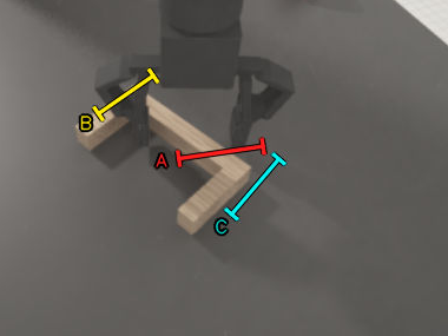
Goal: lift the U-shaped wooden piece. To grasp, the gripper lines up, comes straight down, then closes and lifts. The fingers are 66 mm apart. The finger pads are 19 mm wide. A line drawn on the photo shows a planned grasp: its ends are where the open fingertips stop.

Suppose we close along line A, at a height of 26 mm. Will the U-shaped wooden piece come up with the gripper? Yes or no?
No
